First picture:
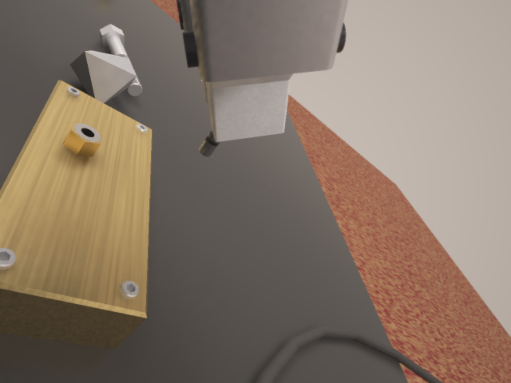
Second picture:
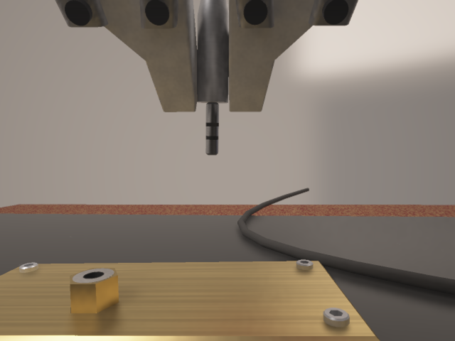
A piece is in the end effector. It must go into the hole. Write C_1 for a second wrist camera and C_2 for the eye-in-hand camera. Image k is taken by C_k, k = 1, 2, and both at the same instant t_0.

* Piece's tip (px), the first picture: (204, 153)
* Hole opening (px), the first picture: (87, 132)
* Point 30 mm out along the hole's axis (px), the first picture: (138, 51)
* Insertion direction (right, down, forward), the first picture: [-0.64, 0.65, 0.40]
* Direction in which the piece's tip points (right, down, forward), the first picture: [-0.56, 0.66, 0.50]
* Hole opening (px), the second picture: (93, 275)
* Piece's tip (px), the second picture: (211, 154)
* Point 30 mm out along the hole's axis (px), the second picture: (87, 128)
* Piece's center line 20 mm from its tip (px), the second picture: (212, 79)
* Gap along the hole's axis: 24.4 mm
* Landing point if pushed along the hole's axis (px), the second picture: (214, 243)
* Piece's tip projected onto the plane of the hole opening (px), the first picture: (154, 212)

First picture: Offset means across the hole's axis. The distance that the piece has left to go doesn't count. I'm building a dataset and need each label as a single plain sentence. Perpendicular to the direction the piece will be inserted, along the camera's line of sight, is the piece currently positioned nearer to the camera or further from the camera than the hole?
It is positioned nearer to the camera.

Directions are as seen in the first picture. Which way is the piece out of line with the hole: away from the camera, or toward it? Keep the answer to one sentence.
It is out of line toward the camera.

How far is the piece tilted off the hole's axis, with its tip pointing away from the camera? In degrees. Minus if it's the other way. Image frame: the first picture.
+4.7

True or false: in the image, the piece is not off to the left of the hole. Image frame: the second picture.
True

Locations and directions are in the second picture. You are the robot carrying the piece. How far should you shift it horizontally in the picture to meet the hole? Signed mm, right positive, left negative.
-27.9 mm
